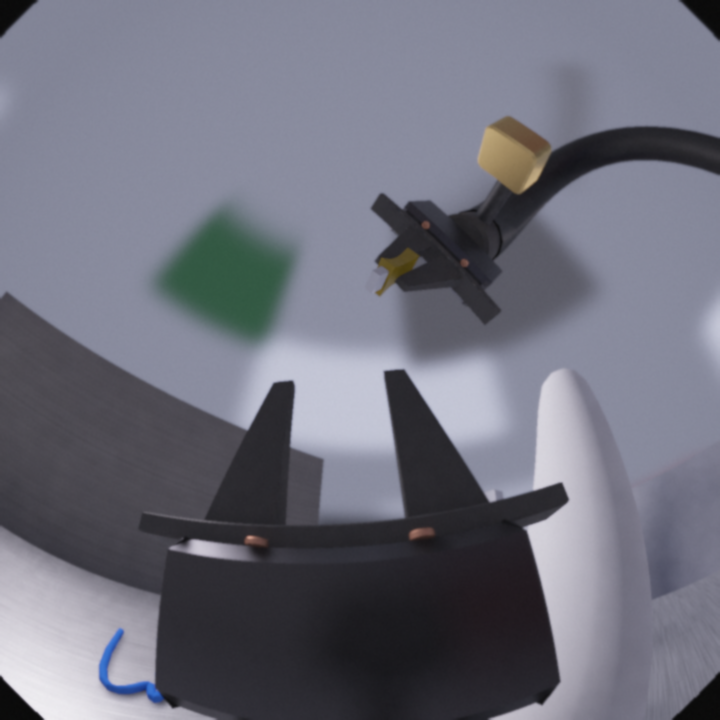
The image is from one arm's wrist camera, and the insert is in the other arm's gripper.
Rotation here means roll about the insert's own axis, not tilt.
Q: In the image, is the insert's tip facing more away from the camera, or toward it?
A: toward

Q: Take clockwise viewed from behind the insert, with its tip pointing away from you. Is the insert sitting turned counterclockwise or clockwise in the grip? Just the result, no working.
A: clockwise
